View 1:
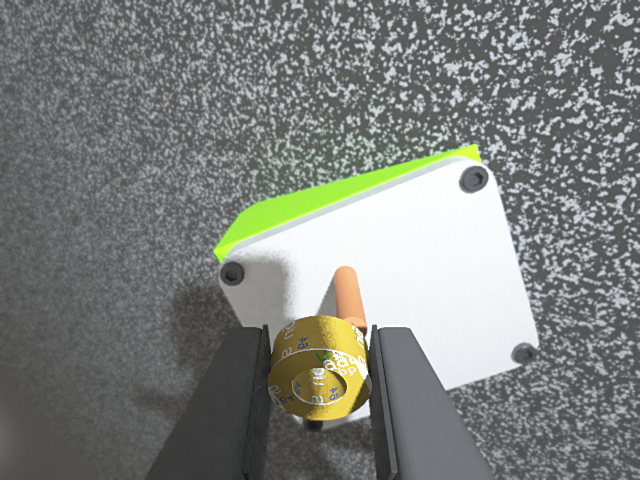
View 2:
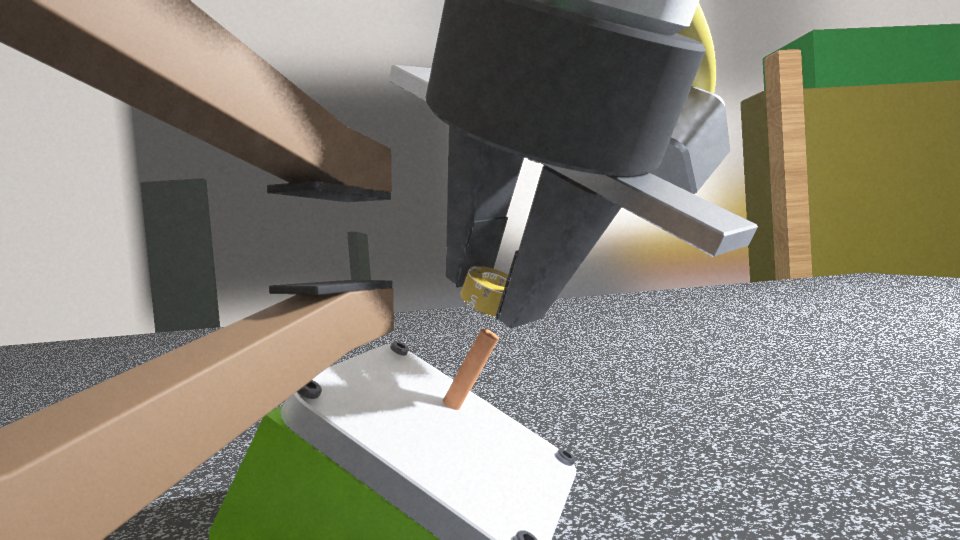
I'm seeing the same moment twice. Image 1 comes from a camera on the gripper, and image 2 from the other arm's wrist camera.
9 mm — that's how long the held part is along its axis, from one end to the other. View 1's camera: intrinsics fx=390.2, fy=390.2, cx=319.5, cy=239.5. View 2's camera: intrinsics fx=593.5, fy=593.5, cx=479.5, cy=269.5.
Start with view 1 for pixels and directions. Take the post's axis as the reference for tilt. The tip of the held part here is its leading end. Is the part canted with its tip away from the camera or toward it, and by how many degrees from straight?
Tip toward the camera, 11°
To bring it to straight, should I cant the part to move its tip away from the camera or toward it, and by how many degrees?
Tip away from the camera, 11°
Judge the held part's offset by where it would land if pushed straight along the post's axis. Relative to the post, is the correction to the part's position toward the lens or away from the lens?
Away from the lens
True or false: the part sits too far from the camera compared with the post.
False
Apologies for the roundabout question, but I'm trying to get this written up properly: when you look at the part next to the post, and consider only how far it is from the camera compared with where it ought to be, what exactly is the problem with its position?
It's too close to the camera
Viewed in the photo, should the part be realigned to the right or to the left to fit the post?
Right
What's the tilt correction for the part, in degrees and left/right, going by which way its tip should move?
2° left
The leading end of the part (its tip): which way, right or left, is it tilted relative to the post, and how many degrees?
Right, 2°
